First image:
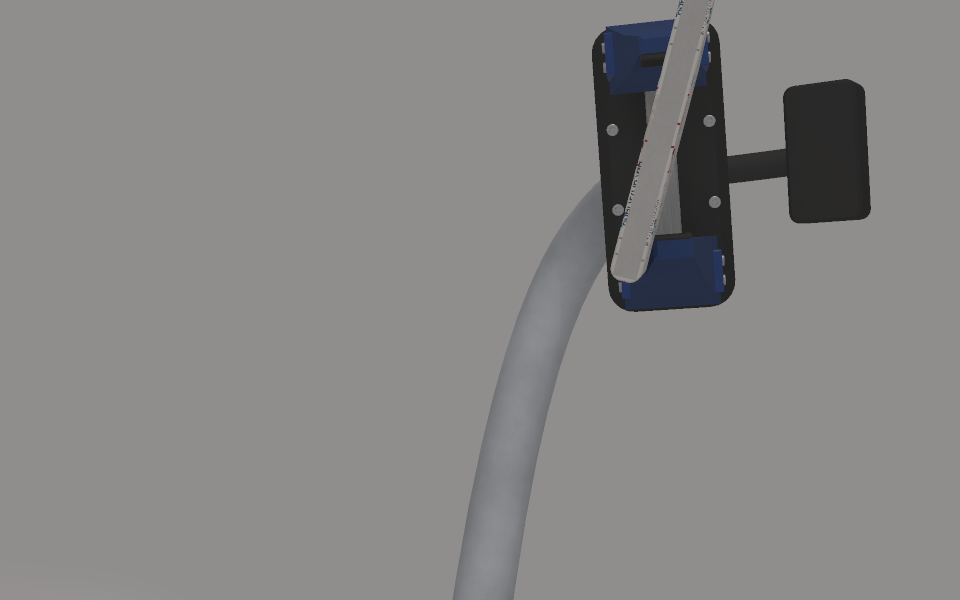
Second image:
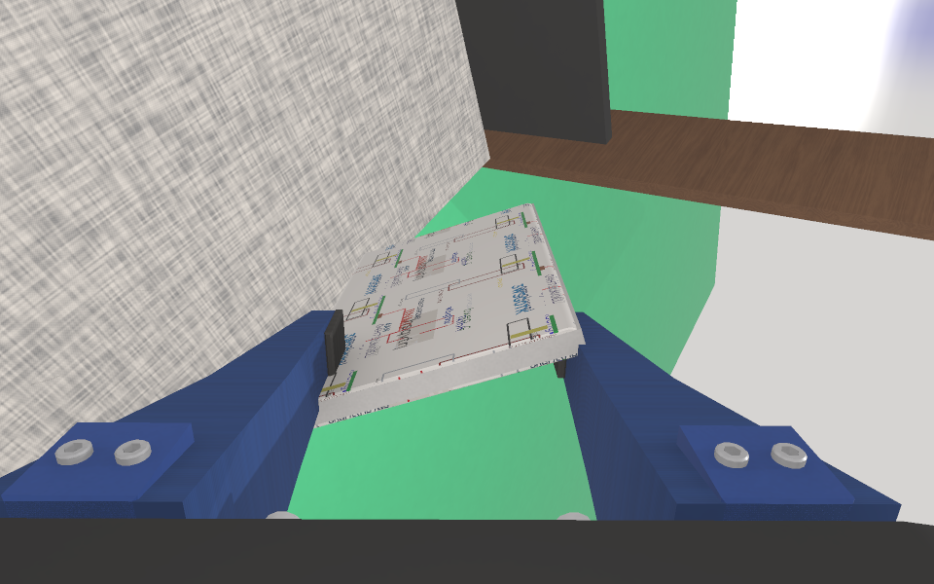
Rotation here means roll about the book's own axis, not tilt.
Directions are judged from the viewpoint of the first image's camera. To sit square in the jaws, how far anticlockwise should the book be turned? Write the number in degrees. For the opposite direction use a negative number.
18
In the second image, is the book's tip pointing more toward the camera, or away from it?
Away
